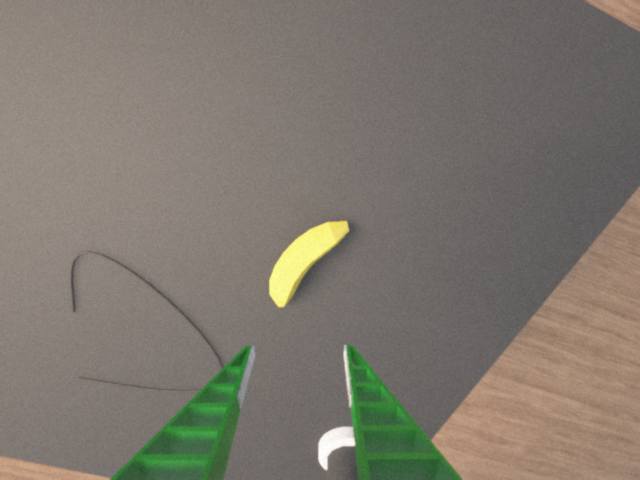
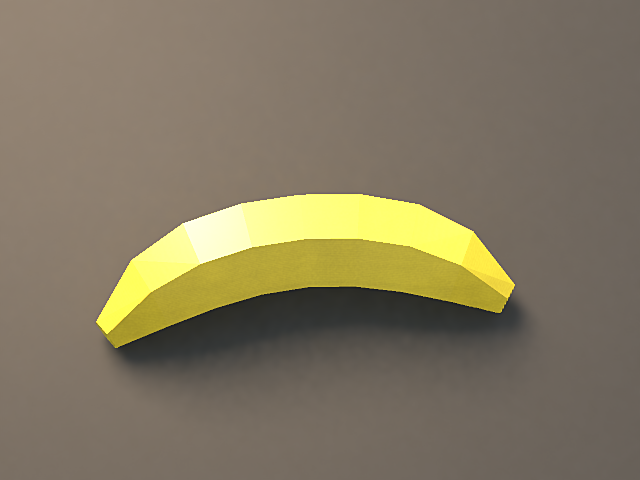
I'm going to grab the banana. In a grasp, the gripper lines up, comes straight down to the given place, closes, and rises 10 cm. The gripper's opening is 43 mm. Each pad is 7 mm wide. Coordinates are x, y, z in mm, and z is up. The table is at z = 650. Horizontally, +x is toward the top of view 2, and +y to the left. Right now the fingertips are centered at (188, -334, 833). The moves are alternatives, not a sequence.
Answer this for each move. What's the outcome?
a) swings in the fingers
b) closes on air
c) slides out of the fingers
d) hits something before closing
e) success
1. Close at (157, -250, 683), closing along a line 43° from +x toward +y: b
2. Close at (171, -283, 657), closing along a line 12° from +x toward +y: e
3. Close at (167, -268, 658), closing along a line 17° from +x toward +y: e
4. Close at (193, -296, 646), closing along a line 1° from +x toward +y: d
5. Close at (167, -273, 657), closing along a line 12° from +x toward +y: e
